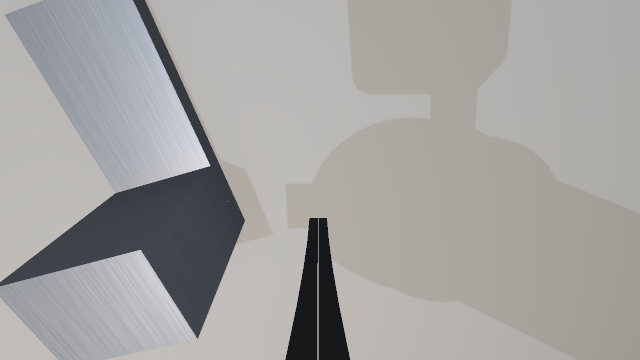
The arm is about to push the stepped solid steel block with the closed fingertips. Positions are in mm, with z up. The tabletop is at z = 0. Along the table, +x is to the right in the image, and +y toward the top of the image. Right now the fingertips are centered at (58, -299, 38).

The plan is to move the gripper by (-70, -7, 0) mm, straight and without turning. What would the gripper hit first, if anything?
The stepped solid steel block

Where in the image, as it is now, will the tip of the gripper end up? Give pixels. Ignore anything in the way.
(124, 241)

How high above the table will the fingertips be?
38 mm
